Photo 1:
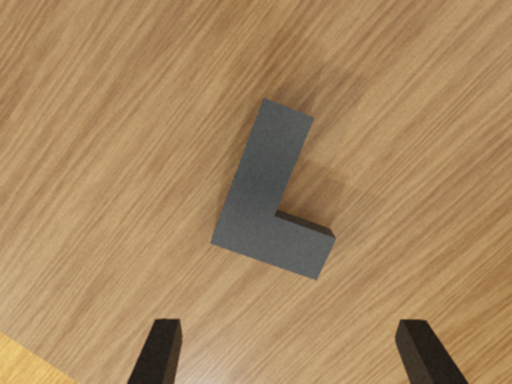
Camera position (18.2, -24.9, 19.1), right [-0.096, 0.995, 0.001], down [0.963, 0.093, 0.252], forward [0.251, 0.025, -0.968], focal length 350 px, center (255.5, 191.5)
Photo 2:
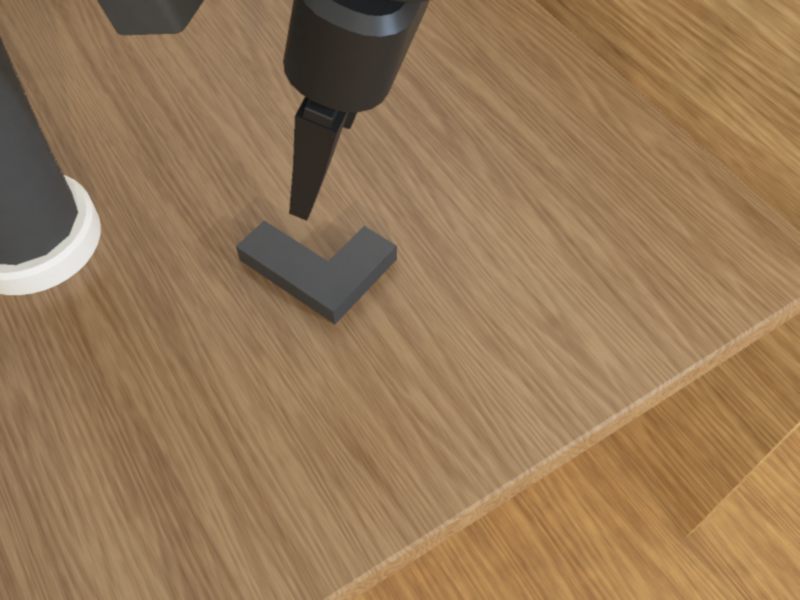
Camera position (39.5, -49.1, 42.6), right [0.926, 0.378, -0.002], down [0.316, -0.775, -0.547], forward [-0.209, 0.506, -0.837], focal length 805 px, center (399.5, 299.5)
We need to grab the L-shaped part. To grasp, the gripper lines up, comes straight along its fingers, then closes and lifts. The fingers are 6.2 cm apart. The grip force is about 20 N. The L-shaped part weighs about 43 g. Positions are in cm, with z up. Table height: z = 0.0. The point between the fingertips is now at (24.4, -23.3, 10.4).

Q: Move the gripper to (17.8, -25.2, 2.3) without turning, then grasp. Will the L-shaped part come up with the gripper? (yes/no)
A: no

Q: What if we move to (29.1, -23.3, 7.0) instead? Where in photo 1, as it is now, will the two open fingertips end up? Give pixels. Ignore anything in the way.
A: (193, 376) and (343, 376)

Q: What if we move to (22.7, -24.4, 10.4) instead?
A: (144, 271) and (370, 272)

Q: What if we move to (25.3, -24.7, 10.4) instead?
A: (132, 351) and (344, 351)

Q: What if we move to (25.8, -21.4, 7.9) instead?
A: (244, 321) and (413, 321)
